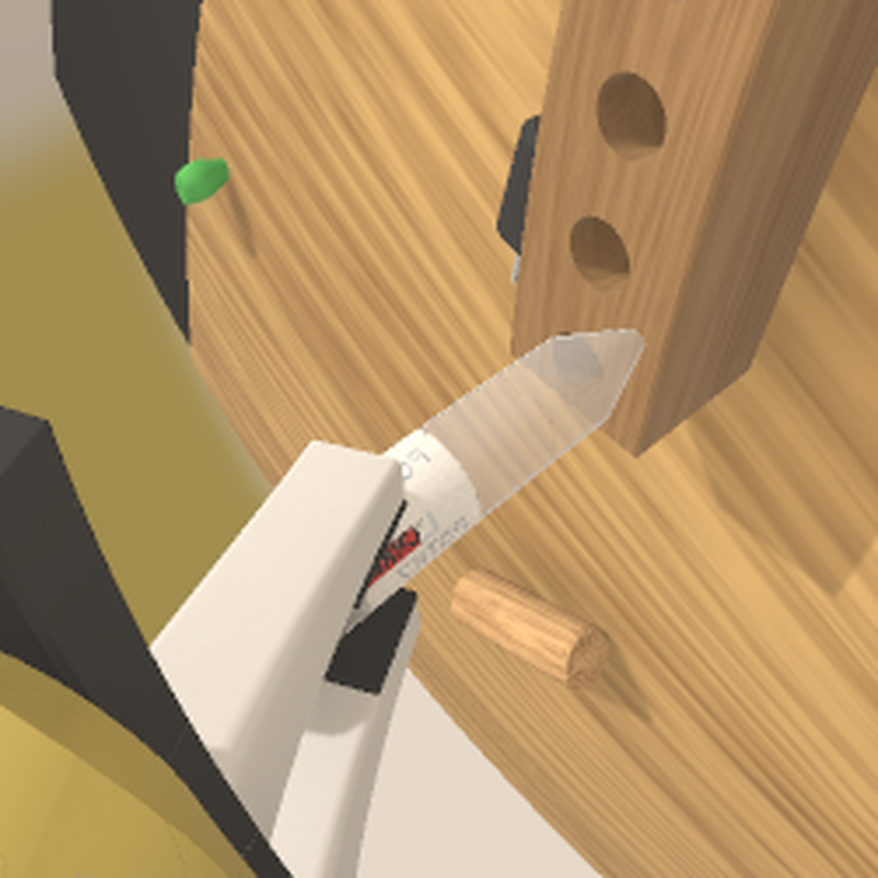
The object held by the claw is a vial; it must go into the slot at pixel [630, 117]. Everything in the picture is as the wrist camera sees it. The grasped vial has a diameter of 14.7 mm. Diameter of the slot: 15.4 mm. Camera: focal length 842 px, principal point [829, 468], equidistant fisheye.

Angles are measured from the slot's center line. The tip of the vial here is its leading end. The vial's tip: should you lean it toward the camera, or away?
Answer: away

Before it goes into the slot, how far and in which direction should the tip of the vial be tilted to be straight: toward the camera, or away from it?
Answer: 2° away from the camera

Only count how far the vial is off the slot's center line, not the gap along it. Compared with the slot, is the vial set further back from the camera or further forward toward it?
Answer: Further back

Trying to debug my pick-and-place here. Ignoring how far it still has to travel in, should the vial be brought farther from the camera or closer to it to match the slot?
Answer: Closer

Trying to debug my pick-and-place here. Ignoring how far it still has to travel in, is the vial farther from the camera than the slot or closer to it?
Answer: Farther

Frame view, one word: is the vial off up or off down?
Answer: down

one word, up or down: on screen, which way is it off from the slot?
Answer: down

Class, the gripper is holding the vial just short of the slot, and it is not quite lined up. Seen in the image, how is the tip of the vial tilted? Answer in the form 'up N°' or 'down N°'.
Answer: up 2°
